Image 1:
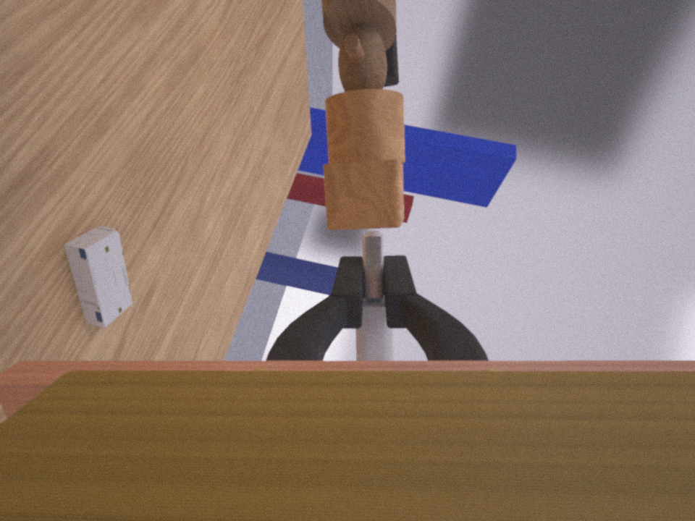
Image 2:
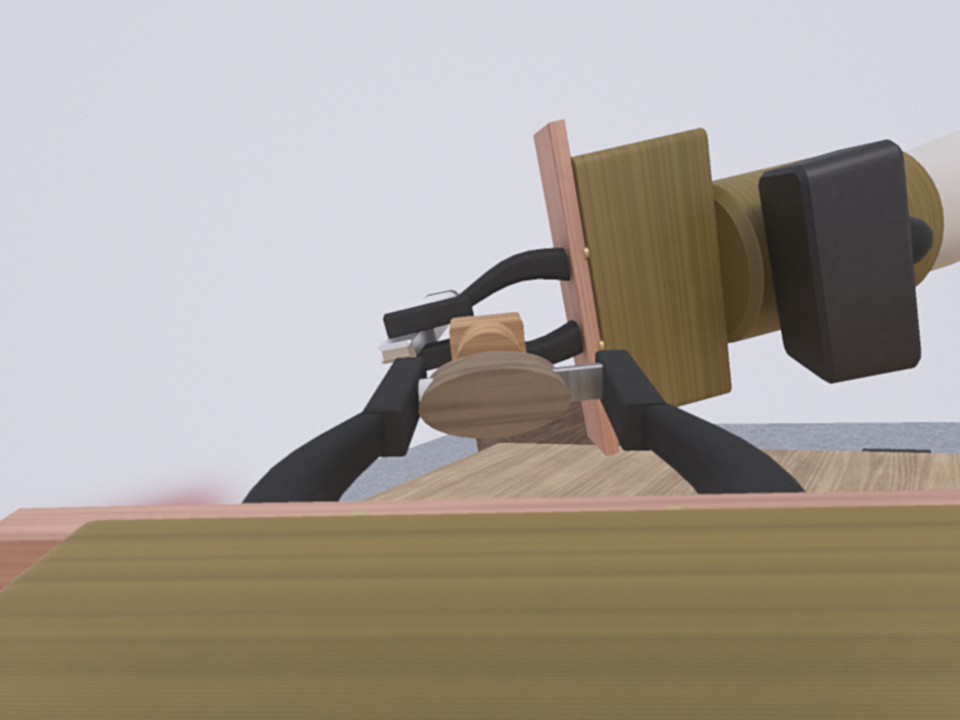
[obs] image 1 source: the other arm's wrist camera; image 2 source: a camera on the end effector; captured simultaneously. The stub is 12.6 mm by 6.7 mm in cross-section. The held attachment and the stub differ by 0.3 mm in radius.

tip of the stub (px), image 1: (372, 231)
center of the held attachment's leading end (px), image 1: (369, 224)
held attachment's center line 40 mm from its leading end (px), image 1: (361, 44)
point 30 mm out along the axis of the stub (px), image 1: (370, 138)
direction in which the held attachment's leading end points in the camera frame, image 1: [0.05, 0.98, 0.19]
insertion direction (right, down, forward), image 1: [0.02, 1.00, 0.07]
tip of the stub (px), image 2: (395, 353)
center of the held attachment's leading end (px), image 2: (487, 339)
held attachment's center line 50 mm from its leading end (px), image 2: (493, 392)
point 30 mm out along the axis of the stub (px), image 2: (366, 383)
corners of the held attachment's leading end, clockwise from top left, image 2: (450, 318), (519, 311), (523, 359), (456, 366)
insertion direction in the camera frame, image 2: [0.11, -0.29, 0.95]
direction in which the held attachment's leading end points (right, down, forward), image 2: [-0.01, -0.28, 0.96]
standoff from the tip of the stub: 0.002 m
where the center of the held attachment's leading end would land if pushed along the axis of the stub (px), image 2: (487, 337)
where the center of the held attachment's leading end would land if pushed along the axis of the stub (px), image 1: (369, 230)

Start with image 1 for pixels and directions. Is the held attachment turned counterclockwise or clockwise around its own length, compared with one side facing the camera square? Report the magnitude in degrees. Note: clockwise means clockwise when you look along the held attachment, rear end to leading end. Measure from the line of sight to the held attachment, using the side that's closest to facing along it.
clockwise, 7.5 deg

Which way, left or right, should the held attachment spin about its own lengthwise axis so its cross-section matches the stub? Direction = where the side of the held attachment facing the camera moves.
right

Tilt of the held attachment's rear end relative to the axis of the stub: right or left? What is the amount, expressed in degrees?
left, 1.1 deg

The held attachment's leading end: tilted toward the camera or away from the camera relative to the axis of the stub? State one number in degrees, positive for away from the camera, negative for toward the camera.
+7.0

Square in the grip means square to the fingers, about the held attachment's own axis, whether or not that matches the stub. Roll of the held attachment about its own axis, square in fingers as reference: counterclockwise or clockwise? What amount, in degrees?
counterclockwise, 2.9 deg

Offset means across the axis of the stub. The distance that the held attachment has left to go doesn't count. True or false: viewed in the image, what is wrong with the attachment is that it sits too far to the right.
False

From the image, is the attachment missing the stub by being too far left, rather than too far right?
Yes

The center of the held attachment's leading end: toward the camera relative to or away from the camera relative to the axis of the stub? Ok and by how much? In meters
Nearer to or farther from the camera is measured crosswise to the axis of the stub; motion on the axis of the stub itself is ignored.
toward, 0.032 m
